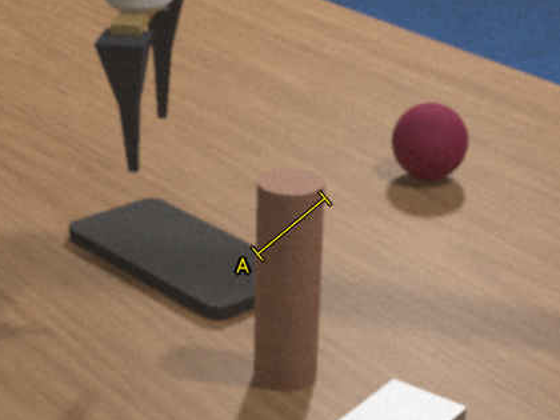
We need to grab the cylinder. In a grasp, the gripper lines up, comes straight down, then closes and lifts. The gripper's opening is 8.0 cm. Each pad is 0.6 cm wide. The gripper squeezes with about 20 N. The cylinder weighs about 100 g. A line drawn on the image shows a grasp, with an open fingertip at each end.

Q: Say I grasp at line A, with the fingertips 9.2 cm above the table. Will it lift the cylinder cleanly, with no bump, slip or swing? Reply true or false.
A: true
